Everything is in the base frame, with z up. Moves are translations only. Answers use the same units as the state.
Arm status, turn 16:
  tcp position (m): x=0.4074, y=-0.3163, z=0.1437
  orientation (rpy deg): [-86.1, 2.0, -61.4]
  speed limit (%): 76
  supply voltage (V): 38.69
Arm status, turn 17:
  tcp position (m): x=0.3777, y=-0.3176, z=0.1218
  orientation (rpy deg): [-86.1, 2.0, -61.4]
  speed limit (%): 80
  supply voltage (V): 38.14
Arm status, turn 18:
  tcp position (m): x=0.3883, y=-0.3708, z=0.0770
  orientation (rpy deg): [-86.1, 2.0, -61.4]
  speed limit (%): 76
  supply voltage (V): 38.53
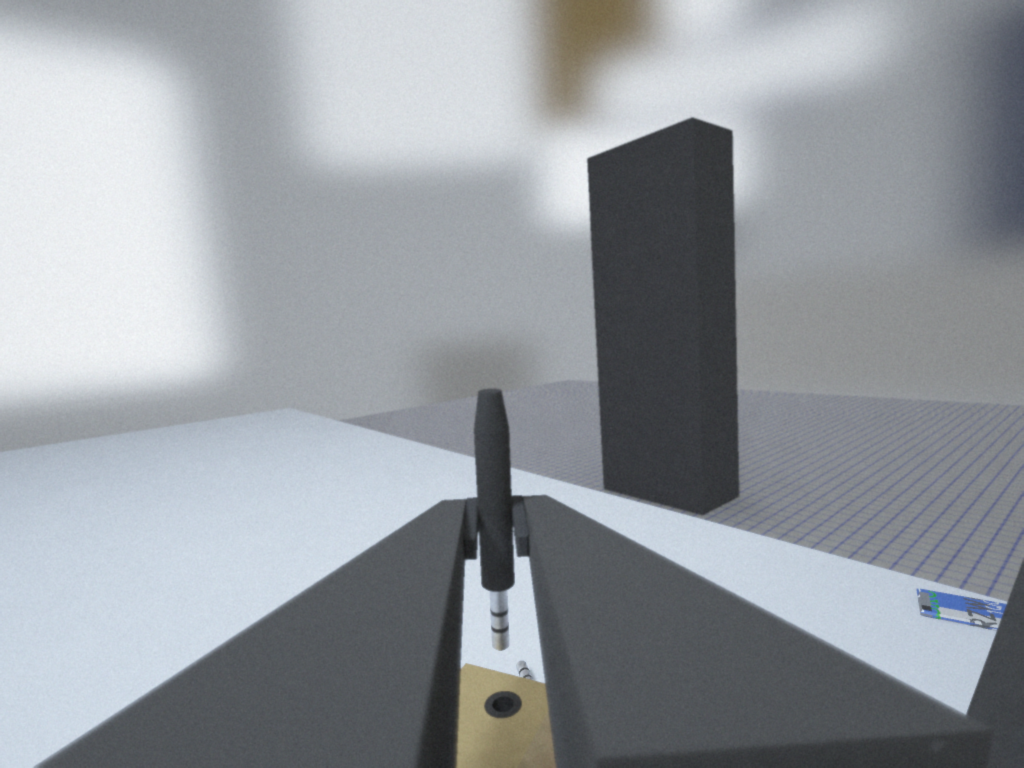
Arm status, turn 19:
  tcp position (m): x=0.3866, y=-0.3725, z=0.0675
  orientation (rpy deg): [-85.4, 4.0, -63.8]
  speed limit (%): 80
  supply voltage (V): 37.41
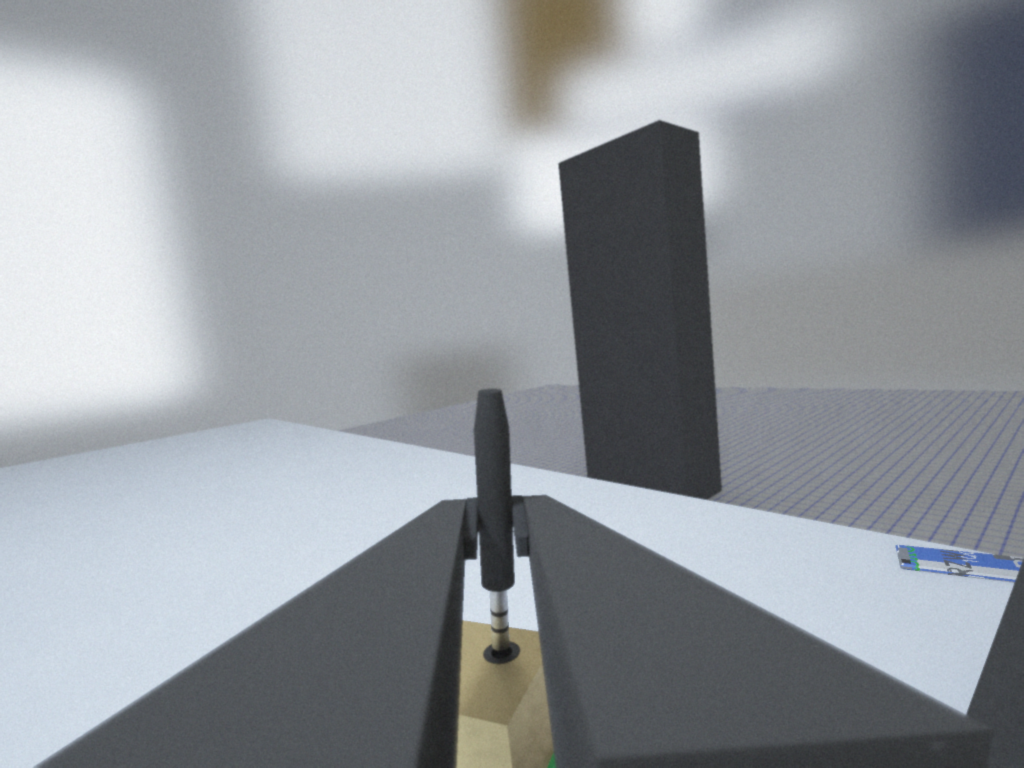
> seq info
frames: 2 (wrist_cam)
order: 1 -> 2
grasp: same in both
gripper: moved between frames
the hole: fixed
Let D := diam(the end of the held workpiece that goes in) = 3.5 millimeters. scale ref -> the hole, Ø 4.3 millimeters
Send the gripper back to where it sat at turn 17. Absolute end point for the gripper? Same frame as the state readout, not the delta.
x=0.3777, y=-0.3176, z=0.1218

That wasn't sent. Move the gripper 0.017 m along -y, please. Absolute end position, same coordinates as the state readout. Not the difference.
x=0.3866, y=-0.3895, z=0.0675
